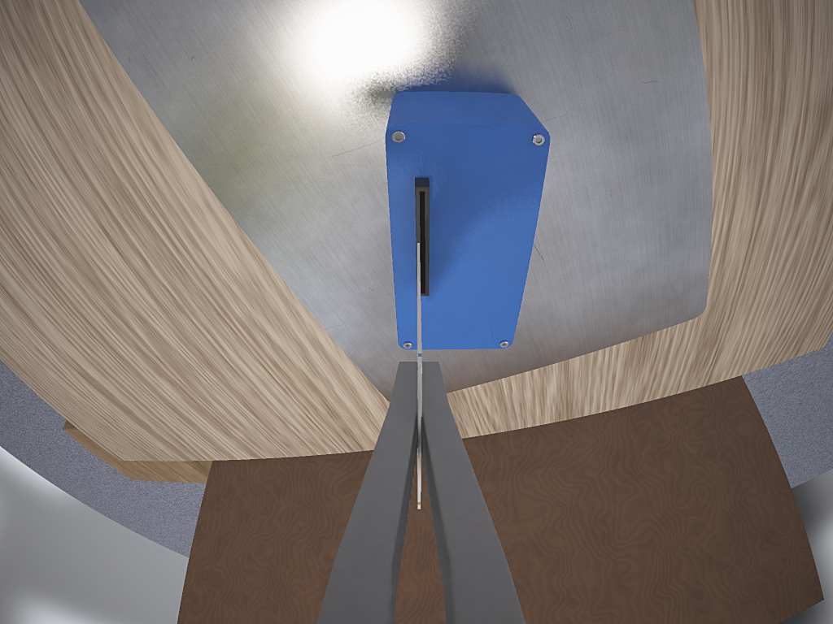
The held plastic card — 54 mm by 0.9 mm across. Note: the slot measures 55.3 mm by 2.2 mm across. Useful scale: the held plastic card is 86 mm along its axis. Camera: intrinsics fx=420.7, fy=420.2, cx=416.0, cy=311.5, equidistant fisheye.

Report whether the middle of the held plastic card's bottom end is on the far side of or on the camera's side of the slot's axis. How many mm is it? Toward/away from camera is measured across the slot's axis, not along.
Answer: 16.5 mm to the far side
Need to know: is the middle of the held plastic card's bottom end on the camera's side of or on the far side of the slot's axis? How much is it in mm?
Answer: 16.5 mm to the far side
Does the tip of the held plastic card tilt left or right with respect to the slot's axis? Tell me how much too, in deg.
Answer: 0.4° left
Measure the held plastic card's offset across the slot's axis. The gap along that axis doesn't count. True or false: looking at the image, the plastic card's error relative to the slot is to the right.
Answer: False
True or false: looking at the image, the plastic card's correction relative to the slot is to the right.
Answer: True
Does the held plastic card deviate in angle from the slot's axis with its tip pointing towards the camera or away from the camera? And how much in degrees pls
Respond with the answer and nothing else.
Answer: 16.5° away
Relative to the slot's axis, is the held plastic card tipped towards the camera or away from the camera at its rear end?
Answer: towards
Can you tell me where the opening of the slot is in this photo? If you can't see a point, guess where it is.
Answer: (422, 247)
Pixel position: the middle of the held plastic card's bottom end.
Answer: (418, 302)
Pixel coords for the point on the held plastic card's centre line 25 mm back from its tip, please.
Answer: (418, 331)
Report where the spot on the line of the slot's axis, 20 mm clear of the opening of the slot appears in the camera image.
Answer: (423, 275)
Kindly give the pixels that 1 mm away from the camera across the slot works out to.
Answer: 1.8
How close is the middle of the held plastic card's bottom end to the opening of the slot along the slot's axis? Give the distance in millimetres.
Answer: 18.1 mm
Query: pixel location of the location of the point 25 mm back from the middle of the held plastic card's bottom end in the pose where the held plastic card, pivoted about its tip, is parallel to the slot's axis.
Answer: (418, 346)
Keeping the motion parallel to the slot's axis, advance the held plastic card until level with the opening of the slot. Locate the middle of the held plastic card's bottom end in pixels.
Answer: (418, 275)
